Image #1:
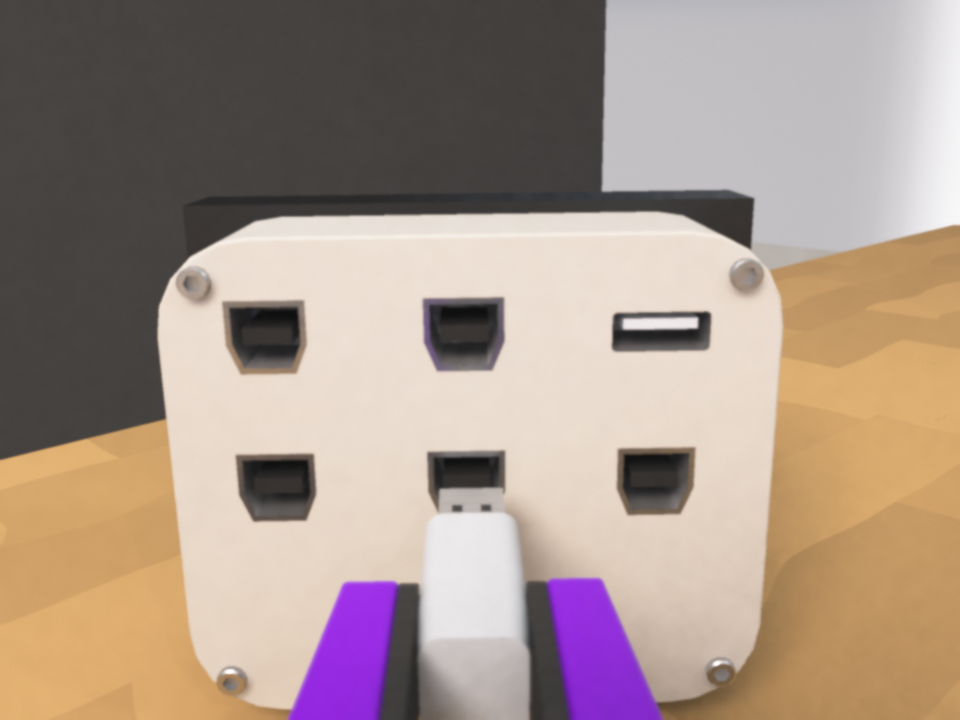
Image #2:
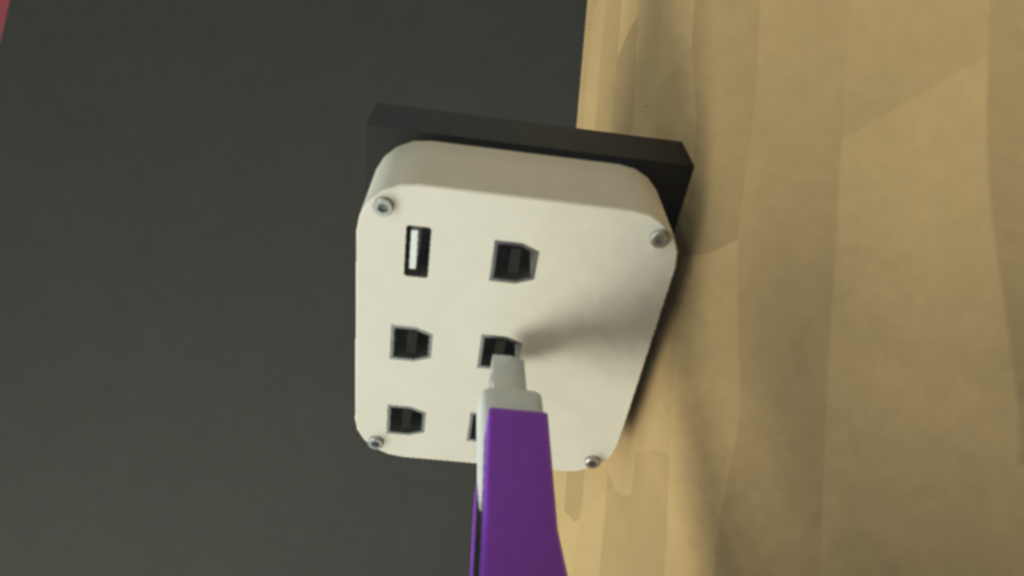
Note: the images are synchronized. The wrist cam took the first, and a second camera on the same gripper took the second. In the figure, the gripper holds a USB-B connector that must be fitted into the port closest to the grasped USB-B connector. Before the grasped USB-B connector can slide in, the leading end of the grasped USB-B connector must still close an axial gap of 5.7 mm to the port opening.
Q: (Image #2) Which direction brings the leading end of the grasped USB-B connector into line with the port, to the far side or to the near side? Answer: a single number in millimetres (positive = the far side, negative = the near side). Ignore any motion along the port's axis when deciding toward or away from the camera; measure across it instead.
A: 0
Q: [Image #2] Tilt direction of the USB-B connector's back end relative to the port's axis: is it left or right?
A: Right
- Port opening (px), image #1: [466, 484]
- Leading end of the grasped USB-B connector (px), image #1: [471, 513]
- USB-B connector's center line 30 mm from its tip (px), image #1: [473, 656]
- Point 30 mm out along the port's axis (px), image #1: [466, 600]
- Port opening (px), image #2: [499, 353]
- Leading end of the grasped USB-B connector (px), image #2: [506, 368]
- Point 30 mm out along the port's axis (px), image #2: [497, 451]
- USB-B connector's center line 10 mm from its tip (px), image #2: [508, 399]
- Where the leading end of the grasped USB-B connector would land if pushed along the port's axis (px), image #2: [506, 351]
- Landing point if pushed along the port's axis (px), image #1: [471, 495]
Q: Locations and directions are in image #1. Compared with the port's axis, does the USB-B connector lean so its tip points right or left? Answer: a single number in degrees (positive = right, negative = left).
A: -0.1
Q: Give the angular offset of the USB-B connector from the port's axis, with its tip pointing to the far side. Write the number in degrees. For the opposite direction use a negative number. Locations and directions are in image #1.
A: -2.6
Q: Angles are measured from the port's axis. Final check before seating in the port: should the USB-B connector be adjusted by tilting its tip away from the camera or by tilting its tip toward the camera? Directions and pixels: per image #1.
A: It should be adjusted by tilting its tip 2.6° away from the camera.
